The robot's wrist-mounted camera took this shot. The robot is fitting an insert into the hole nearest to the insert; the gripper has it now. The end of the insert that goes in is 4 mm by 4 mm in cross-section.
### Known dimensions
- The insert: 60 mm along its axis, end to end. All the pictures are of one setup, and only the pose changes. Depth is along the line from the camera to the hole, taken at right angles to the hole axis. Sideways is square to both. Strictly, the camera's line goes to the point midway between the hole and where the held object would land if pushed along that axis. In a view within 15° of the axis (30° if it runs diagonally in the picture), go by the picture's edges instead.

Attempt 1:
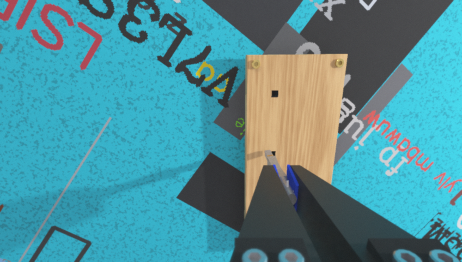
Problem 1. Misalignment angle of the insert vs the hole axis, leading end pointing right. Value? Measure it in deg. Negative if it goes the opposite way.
3
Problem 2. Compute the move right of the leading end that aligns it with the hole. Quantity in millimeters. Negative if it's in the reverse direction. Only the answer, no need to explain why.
4.2
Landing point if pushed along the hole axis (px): (266, 151)

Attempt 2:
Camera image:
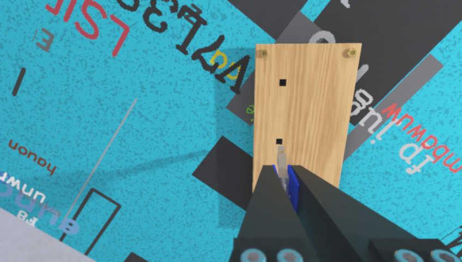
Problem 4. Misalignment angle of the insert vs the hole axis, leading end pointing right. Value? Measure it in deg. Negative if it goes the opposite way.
4
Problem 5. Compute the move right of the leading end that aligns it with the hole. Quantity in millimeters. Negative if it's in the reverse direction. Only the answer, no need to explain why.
0.0
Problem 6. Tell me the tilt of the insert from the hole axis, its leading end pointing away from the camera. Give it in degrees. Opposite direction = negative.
-2
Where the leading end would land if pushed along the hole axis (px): (279, 141)

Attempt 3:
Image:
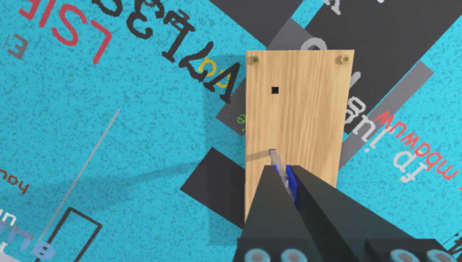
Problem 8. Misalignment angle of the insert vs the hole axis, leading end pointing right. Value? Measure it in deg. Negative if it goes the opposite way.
0
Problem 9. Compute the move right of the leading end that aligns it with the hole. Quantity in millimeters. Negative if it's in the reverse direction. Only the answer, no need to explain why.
0.0
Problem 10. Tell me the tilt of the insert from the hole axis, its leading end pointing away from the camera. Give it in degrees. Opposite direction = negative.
0
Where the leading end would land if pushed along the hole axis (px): (272, 151)

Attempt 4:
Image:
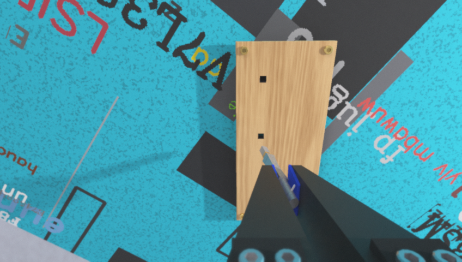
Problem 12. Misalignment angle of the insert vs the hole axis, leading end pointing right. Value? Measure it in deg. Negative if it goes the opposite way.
-8
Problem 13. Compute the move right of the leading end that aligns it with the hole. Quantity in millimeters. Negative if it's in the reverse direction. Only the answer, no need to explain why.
0.4
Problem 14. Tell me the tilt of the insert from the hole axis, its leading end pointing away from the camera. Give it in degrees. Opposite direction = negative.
-2
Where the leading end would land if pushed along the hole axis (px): (260, 137)

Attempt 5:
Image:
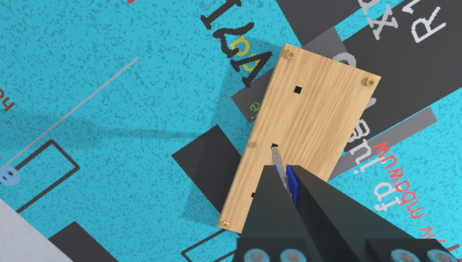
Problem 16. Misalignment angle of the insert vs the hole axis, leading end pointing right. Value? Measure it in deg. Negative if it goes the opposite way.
1
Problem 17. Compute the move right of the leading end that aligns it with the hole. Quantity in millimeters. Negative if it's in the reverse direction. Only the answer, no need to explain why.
0.6
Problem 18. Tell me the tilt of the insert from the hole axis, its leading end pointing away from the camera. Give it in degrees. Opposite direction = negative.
-2
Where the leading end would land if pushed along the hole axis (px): (273, 145)

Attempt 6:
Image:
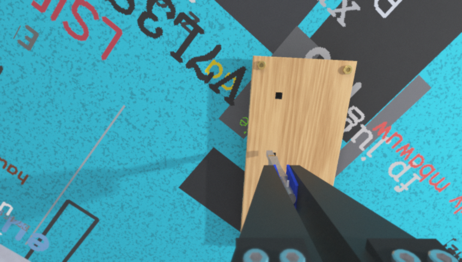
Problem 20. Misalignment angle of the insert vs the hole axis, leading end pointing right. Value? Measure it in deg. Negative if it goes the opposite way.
-3
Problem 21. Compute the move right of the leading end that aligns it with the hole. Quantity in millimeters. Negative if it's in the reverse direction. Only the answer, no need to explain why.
1.8
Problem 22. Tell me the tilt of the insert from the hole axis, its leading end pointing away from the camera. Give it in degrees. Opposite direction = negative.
-1
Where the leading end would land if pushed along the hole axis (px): (268, 150)

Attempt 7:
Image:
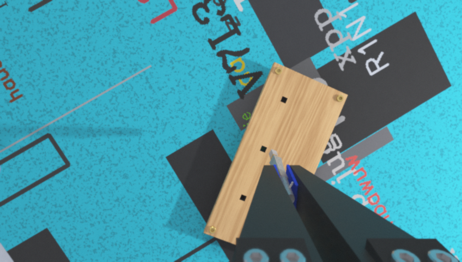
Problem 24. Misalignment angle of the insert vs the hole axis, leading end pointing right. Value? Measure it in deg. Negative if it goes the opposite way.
5
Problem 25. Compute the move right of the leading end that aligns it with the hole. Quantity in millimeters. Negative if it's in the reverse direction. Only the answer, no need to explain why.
-0.9
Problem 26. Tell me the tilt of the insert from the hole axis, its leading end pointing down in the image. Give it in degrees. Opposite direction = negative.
-15
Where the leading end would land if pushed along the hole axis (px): (264, 148)

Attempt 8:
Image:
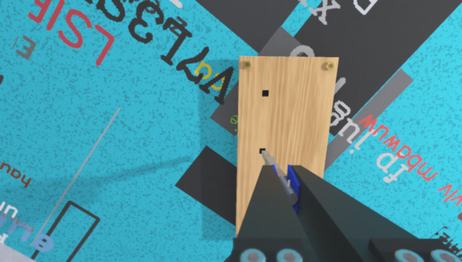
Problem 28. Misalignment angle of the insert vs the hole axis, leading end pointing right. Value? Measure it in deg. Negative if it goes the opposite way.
-7
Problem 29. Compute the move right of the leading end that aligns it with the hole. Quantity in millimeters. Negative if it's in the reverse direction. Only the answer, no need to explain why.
-1.0
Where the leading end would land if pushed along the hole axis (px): (262, 147)
